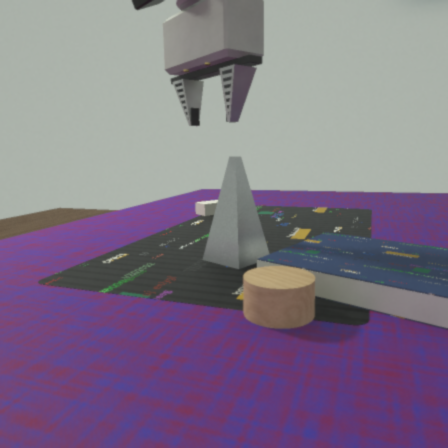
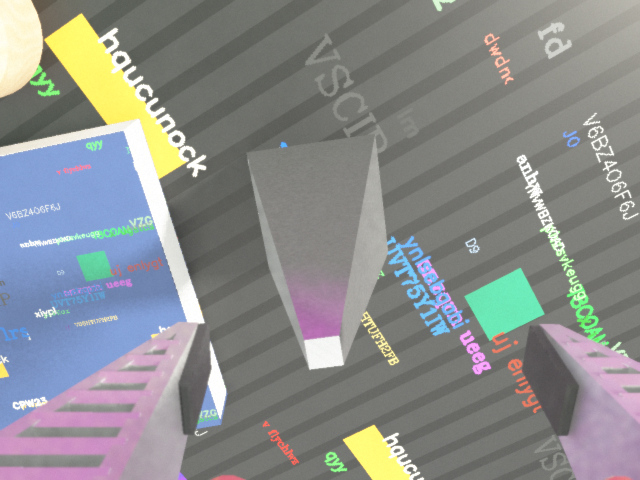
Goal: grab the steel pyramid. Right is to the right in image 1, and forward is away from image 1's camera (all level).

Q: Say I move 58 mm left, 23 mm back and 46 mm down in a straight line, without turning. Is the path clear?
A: Yes
